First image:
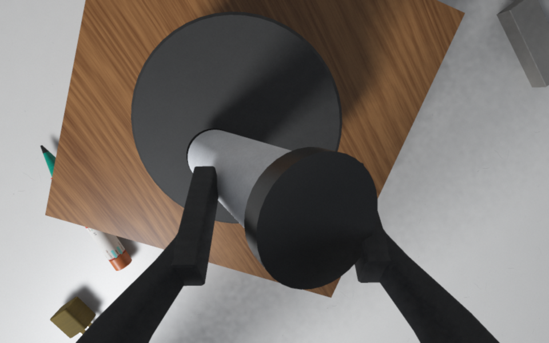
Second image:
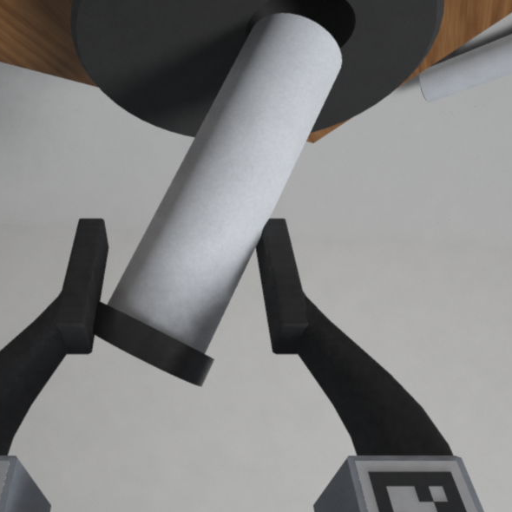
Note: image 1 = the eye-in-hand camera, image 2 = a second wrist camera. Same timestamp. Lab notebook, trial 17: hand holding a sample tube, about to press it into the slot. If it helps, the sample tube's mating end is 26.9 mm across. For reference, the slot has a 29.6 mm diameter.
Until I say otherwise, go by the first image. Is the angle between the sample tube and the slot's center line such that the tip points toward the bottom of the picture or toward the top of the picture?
Down

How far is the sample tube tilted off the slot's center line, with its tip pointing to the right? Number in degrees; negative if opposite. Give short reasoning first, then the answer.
Tip at [214, 156]
50 mm back along its center line: [251, 179]
If it were straight, that would be at [192, 187]
The difference has a component of 57.9 px to the right
At about 2.93 px/mm, that's 57.9 / 2.93 = 19.8 mm
Its tail end leans asin(19.8 / 50) = 23° that way, so its tip points to the left
So: -23

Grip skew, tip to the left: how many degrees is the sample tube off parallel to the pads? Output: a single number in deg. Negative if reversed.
26

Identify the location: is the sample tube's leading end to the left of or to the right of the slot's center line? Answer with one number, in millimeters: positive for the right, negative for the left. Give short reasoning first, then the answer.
Tip at [214, 156], slot at [215, 157]
Gap along the axis ≈ 4.9 mm
Pushed straight in, it lands at [216, 154]
Its miss has a component of 1.2 px to the right
Scale that way ≈ 1.95 px/mm
Offset = 1.2 / 1.95 = 0.6 mm
So: 0.6
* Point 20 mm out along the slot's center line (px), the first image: [208, 166]
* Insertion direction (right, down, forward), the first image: [-0.04, -0.25, 0.97]
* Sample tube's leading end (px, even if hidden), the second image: [295, 50]
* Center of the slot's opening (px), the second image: [298, 31]
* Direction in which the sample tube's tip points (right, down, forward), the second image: [0.44, -0.88, 0.17]
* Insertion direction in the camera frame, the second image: [0.05, -0.98, 0.21]
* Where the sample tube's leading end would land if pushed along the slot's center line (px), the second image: [295, 34]

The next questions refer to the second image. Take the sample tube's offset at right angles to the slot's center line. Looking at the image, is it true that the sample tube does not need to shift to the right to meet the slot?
No

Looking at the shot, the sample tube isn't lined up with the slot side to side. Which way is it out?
Left

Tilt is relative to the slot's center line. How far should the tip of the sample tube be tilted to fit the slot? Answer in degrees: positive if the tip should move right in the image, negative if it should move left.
-23°
